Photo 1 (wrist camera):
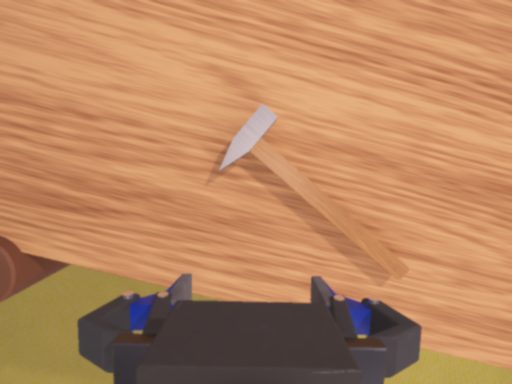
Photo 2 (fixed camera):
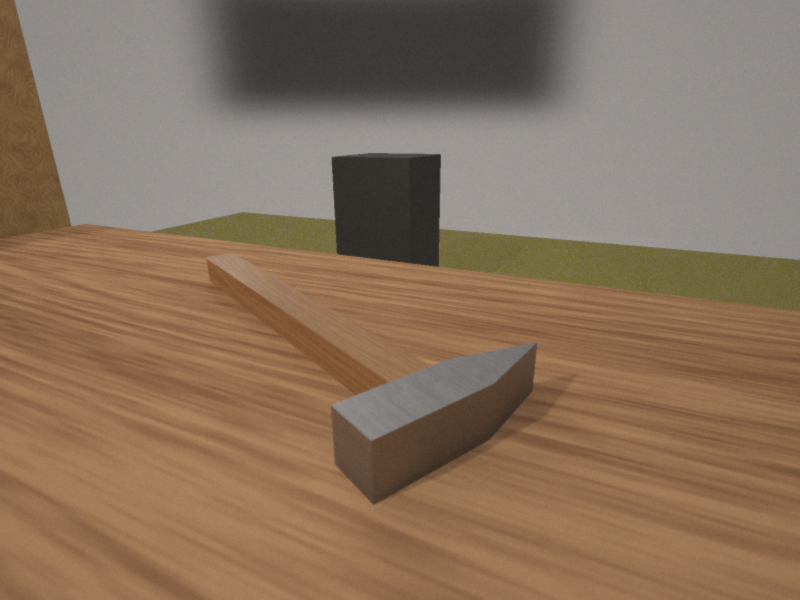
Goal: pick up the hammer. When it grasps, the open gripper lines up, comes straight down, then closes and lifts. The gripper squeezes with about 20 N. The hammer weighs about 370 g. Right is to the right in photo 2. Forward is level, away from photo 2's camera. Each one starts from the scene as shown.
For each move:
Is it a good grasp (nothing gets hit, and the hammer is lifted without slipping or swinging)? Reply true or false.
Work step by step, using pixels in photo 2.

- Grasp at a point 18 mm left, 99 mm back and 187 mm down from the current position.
Open fingertips: (349, 390) and (525, 411)
Their height above the table: 16 mm
Way in: clear.
The fingers overlap it by 8 mm from their tips.
Width at the pads: 40 mm
Once gripped, the pads press on it about 30° from head-on.
Weight: about 370 g
Center of mass: (405, 389), 19 mm horizontally from the middle of where it's gripped
The pads can hold that.
Answer: true

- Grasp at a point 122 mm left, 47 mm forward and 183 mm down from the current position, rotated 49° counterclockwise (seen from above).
Open fingertips: (209, 282) and (305, 265)
Their height above the table: 21 mm
Way in: clear.
Between the pads: nothing. They close 3 mm short of it.
Answer: false

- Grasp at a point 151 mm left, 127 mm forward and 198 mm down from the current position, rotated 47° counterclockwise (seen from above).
Open fingertips: (214, 269) and (291, 257)
Their height above the table: 5 mm
Way in: a finger hits the hammer at (213, 256).
Answer: false

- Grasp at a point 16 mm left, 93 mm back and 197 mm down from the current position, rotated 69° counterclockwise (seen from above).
Open fingertips: (389, 460) and (475, 378)
Their height above the table: 7 mm
Way in: a finger hits the hammer at (404, 424).
Answer: false

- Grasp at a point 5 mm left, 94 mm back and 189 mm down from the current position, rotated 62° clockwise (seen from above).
Open fingertips: (440, 358) and (510, 450)
Their height above the table: 15 mm
Way in: clear.
The fingers overlap it by 9 mm from their tips.
Width at the pads: 27 mm
Once gripped, the pads press on it about 10° from head-on.
Weight: about 370 g
Center of mass: (405, 389), 24 mm horizontally from the middle of where it's gripped
The pads can hold that.
Answer: true
